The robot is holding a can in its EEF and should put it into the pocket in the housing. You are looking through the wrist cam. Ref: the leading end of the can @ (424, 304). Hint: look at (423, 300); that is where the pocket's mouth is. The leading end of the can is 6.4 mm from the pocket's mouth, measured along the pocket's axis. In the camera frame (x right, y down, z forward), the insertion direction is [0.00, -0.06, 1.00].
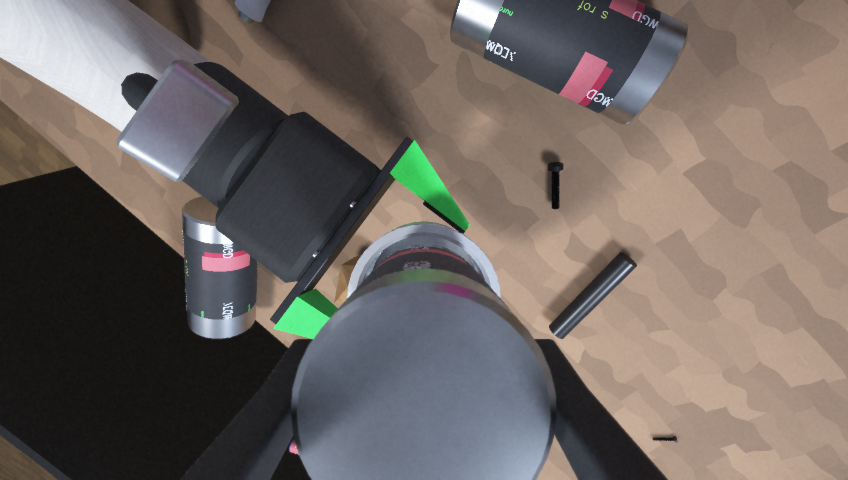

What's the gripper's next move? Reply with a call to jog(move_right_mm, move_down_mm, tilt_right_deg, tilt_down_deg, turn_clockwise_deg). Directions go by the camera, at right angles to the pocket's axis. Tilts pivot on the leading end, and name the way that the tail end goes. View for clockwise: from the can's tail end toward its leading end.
jog(-0.3, -0.5, 0, 0, 0)
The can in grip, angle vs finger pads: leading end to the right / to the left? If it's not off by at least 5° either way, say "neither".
neither
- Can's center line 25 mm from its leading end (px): (424, 315)
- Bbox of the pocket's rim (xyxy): [359, 236, 488, 363]
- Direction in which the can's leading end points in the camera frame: [0.00, -0.06, 1.00]
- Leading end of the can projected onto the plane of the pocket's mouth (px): (424, 301)
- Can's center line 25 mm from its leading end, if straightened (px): (424, 315)
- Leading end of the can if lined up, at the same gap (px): (423, 303)
